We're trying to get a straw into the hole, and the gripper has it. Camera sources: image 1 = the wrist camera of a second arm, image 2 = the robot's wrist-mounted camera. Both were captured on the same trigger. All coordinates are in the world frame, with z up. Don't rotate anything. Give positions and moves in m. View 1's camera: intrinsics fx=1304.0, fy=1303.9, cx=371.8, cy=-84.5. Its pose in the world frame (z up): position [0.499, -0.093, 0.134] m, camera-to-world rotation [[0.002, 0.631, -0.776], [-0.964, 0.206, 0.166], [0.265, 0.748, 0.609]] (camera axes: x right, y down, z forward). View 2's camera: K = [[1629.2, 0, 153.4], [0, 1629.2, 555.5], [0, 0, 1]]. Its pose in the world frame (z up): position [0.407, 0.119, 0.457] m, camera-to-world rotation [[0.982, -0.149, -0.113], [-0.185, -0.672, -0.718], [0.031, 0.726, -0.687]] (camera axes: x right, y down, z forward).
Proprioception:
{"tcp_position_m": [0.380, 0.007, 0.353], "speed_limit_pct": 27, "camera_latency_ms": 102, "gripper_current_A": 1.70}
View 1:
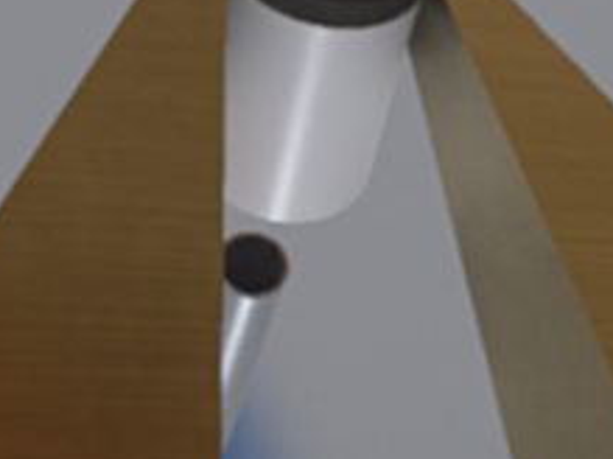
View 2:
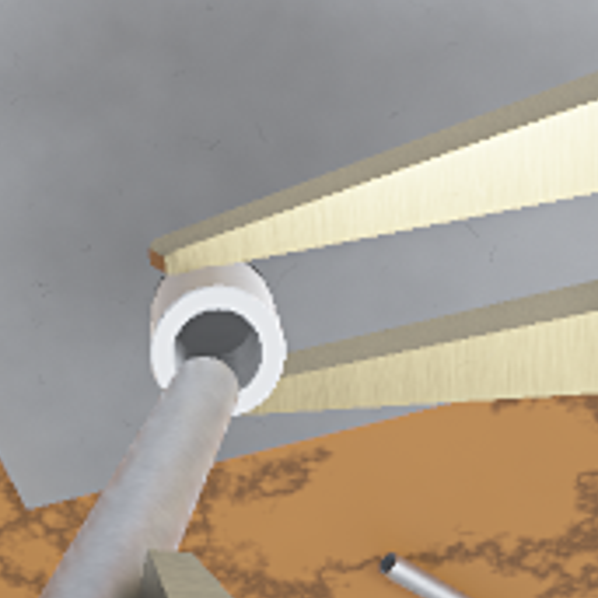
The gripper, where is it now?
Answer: [0.380, 0.007, 0.353]
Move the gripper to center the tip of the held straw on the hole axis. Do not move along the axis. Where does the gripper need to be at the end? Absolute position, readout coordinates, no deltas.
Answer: [0.383, 0.007, 0.353]
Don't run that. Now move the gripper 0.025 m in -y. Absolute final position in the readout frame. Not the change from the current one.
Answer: [0.380, -0.018, 0.353]
